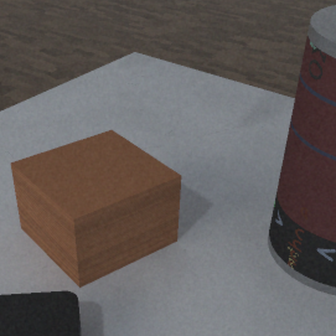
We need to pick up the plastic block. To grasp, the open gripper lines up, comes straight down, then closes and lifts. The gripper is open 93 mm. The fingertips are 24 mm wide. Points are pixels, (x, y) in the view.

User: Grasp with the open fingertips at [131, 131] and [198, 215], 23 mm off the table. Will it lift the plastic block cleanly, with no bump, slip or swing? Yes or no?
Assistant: No
